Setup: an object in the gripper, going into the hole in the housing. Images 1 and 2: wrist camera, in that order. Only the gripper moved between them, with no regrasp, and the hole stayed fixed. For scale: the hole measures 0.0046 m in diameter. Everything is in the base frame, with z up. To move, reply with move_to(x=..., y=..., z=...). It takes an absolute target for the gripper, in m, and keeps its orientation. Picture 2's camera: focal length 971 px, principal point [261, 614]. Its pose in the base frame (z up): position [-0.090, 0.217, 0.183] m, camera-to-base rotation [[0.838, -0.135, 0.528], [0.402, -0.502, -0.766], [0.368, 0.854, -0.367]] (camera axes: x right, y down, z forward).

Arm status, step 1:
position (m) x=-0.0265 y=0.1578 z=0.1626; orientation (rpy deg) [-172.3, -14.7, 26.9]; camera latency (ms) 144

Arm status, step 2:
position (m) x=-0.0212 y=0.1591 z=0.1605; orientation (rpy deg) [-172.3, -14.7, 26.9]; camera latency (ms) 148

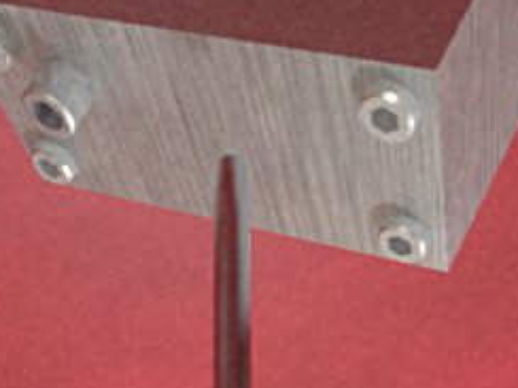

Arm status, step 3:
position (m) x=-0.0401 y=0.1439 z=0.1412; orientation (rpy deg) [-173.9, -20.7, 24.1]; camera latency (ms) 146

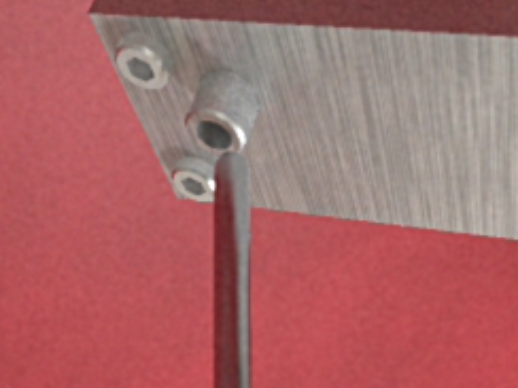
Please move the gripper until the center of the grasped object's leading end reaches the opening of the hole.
move_to(x=-0.0415, y=0.1443, z=0.1383)
